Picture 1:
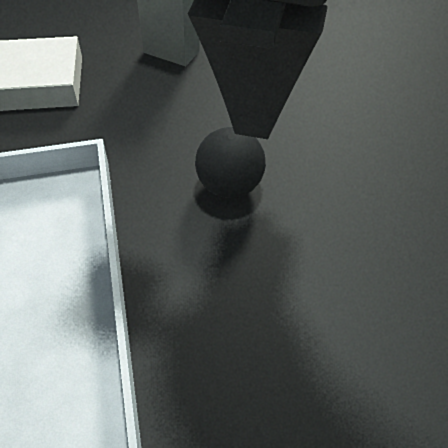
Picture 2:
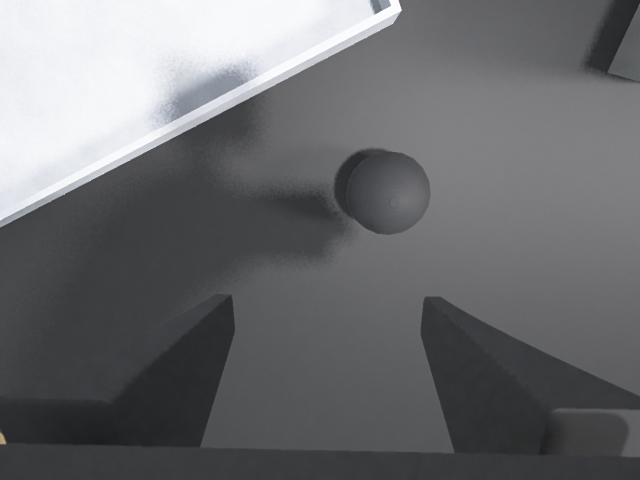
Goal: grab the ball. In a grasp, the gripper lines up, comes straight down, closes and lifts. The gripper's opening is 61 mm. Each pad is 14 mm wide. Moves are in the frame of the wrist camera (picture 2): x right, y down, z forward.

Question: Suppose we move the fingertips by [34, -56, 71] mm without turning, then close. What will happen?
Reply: It's held firmly, and lifts cleanly.

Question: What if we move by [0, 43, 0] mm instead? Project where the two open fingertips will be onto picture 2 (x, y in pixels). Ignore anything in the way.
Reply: [233, 445] and [421, 449]

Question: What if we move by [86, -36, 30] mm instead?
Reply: [459, 210] and [610, 211]
